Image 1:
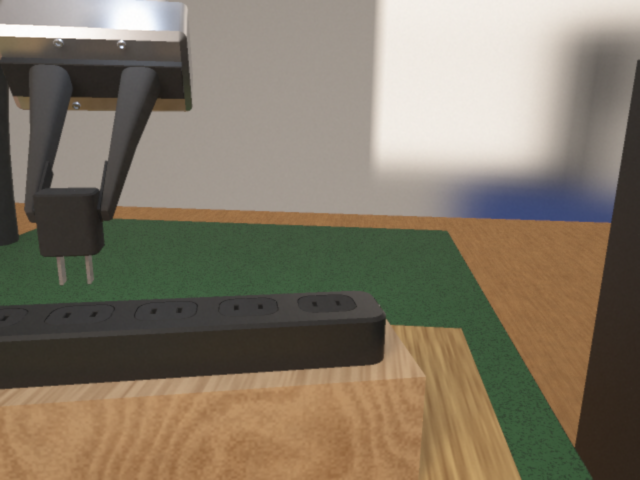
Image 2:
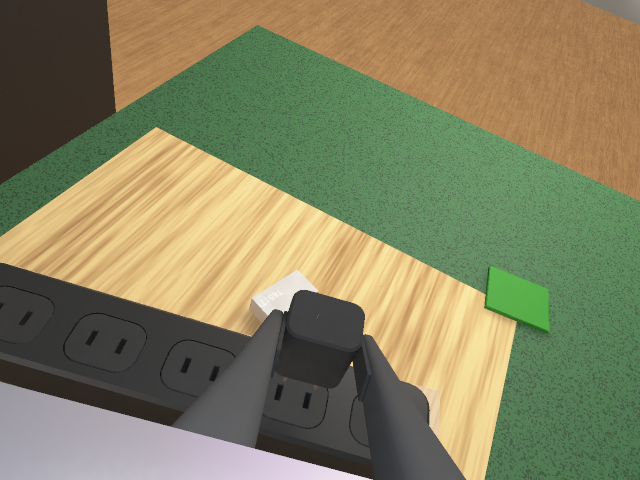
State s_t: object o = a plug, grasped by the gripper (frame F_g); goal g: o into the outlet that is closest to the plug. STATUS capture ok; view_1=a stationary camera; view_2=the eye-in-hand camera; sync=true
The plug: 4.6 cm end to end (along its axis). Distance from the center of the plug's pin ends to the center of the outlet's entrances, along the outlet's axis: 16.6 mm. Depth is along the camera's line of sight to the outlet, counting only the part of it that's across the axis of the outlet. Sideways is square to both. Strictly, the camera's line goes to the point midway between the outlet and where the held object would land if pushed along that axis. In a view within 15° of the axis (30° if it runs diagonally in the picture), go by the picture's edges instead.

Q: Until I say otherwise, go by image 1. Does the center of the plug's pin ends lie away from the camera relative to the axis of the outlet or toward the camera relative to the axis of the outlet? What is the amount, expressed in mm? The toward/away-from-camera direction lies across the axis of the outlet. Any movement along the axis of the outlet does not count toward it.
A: 0 mm
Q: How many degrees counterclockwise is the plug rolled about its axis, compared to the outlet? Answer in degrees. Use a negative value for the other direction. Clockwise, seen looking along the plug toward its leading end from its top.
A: 1
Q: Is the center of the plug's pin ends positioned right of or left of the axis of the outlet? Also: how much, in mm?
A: 0 mm
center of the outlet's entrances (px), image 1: (80, 314)
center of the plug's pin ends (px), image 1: (77, 282)
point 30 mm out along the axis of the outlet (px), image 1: (74, 256)
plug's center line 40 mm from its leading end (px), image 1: (68, 202)
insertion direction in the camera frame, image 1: [-0.02, 0.97, 0.26]
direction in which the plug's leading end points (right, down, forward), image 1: [-0.02, 0.97, 0.26]
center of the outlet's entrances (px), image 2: (292, 396)
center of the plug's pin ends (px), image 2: (300, 378)
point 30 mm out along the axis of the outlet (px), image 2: (307, 363)
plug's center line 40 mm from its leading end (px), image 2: (323, 327)
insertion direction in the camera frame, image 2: [-0.23, 0.65, 0.72]
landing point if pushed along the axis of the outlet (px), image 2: (292, 396)
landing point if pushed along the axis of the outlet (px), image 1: (80, 314)
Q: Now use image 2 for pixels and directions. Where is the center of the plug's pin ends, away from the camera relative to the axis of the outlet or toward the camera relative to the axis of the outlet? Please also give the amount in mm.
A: 0 mm
